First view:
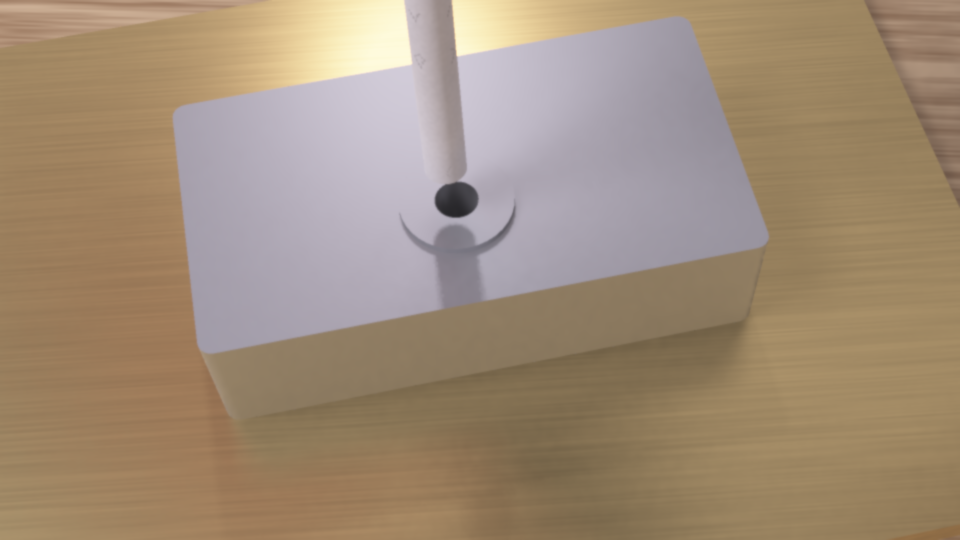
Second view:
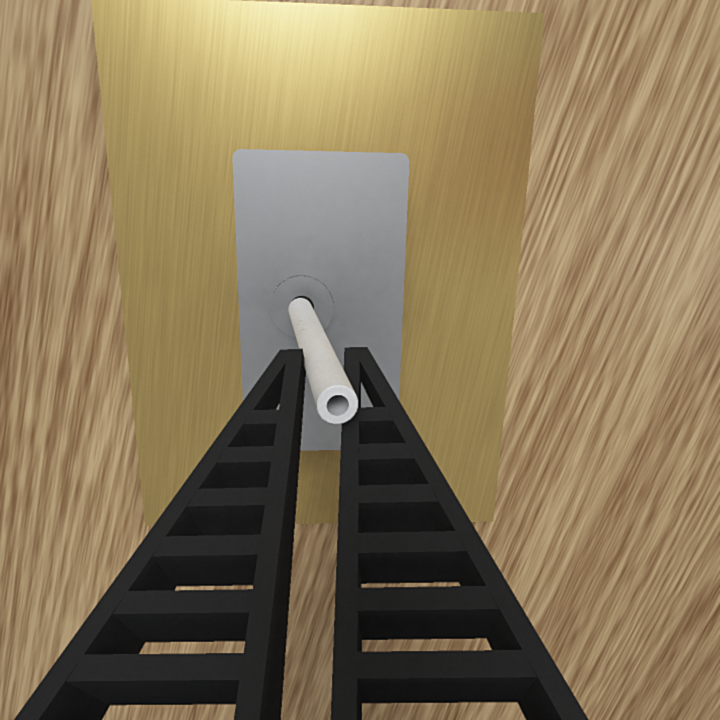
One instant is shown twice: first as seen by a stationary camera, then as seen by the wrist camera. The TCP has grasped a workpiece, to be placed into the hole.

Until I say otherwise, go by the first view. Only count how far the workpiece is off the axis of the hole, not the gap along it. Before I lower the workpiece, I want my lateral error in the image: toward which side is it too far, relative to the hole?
The left.
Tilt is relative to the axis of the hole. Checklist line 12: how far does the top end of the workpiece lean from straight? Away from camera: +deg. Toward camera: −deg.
7°
